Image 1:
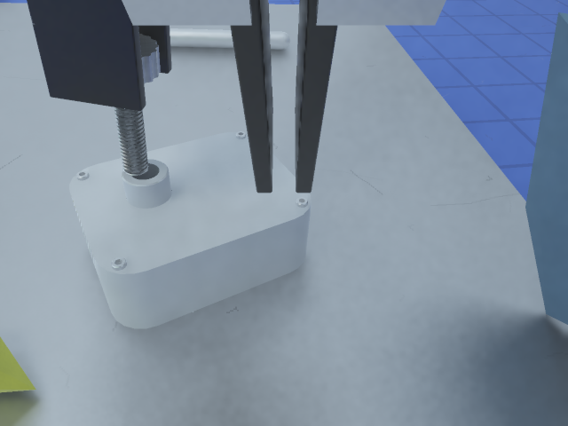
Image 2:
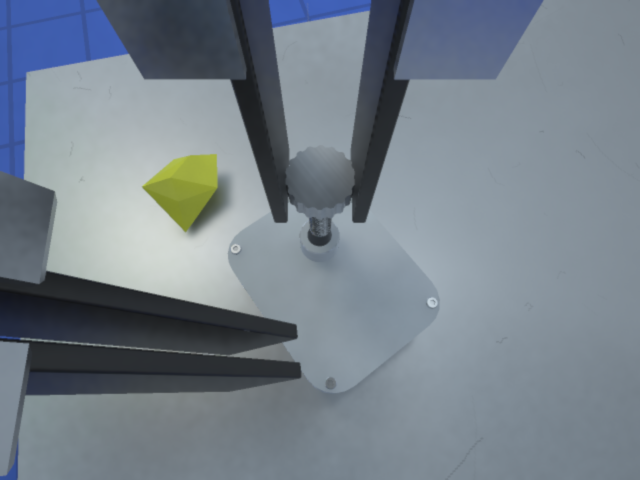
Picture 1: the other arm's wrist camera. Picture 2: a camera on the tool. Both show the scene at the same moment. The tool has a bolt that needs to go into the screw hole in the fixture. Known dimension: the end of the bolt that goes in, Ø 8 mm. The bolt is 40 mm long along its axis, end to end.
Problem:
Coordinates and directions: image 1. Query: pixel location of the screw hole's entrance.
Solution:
(145,171)
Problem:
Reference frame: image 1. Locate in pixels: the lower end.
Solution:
(135,169)
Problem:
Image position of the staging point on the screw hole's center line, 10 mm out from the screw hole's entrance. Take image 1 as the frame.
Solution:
(140,144)
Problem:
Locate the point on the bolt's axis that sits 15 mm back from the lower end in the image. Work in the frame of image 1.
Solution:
(130,128)
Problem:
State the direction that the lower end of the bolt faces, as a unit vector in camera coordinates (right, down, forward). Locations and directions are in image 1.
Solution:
[-0.11, 0.74, 0.66]
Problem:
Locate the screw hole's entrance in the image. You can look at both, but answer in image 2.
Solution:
(319,234)
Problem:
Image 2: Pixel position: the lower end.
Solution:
(320,226)
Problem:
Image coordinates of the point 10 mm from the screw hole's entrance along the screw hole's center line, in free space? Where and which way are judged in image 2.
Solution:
(319,223)
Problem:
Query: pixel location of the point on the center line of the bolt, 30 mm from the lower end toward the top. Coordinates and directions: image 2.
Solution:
(320,192)
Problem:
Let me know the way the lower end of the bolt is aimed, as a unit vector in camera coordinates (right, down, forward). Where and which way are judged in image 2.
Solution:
[0.00, 0.31, 0.95]
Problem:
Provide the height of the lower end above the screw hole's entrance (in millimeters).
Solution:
0.4 mm
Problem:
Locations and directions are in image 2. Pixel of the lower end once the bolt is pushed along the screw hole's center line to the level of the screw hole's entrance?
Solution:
(320,227)
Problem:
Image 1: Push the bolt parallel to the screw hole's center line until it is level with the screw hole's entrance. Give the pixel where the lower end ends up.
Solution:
(136,170)
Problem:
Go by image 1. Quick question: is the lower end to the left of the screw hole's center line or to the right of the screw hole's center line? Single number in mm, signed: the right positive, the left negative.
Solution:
-2.6
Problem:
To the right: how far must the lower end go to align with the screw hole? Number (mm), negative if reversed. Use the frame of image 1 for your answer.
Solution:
+2.6
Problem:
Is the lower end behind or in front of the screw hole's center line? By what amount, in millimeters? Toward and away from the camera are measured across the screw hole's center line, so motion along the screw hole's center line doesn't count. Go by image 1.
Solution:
Behind, 1.5 mm
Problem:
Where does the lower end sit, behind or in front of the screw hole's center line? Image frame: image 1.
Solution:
Behind
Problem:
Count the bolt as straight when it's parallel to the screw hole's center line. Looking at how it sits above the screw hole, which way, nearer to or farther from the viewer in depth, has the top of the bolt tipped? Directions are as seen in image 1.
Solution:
Toward the viewer
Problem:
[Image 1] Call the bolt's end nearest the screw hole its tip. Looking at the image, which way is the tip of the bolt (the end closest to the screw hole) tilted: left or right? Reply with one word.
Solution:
left
